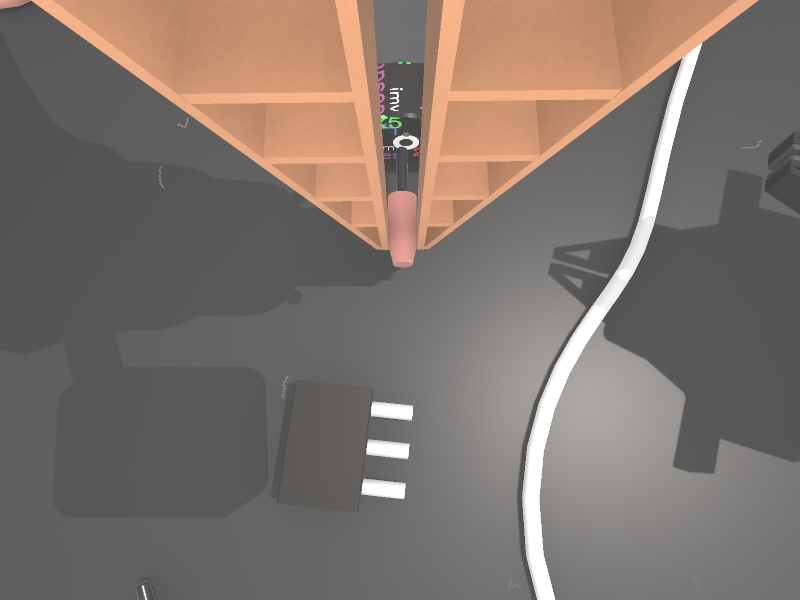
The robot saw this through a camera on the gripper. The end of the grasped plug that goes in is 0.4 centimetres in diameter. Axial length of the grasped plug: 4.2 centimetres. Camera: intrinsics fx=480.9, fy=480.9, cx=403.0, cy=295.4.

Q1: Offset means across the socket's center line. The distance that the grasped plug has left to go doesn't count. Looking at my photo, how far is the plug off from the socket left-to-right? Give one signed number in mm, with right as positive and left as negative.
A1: -1.5 mm
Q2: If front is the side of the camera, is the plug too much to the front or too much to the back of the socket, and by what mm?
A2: Too much to the back, 2.2 mm.
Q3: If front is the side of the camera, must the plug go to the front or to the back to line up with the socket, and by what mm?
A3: To the front, 2.2 mm.
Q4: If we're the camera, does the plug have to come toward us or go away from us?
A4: toward us
